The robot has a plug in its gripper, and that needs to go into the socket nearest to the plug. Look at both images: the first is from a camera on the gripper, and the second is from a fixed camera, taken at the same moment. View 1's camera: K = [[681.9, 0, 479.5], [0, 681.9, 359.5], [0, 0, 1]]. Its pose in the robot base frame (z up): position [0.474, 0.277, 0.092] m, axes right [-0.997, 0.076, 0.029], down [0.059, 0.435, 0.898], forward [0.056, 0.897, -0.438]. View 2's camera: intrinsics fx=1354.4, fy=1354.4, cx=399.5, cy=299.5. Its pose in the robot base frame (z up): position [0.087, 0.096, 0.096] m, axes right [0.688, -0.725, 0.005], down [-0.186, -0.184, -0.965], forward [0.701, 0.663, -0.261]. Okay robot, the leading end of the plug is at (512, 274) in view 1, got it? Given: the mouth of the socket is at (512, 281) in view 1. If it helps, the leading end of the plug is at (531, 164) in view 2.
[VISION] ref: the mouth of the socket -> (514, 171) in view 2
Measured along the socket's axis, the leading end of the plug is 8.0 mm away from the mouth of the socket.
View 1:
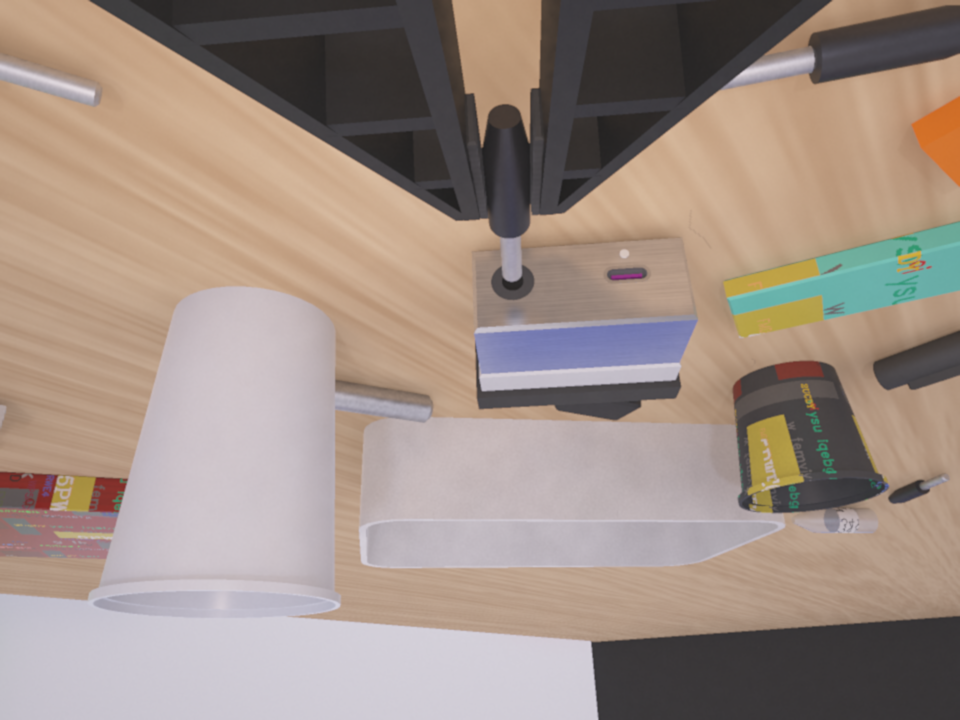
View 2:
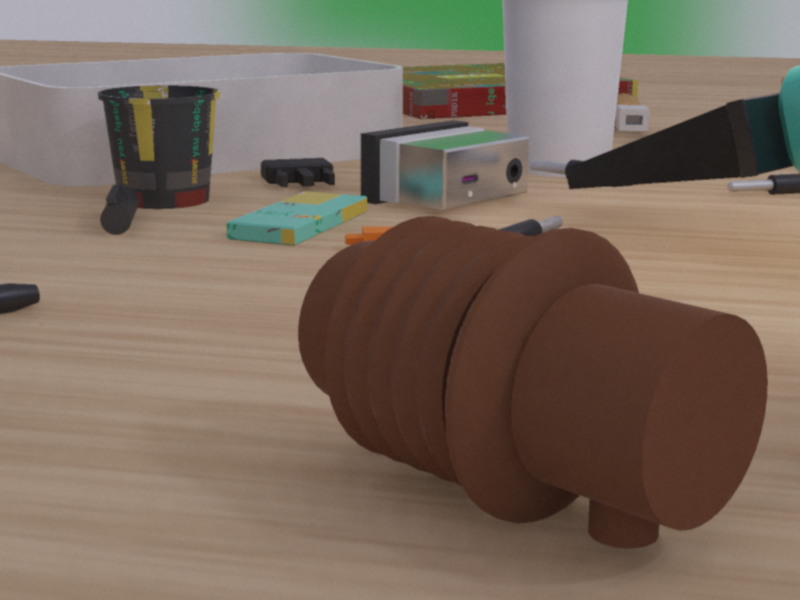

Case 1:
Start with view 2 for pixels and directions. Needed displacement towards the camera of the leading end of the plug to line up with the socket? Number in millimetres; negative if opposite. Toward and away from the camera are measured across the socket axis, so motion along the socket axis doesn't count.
-0.7

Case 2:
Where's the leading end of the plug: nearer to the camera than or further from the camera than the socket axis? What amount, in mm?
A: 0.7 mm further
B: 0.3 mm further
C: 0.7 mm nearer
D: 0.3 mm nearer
C

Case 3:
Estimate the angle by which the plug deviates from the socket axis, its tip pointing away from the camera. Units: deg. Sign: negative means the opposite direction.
0

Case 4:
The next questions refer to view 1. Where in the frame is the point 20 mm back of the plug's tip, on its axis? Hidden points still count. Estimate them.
(509, 214)

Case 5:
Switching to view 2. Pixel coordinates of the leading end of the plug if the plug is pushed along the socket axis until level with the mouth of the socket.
(514, 161)

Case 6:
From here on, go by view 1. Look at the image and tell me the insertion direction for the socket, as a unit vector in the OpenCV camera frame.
[0.08, 0.44, 0.90]

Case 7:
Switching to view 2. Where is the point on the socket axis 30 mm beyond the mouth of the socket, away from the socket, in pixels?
(580, 181)

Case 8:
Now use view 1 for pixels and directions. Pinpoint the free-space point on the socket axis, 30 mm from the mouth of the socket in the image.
(507, 192)

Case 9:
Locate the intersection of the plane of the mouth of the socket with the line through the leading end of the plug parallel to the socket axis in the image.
(513, 294)
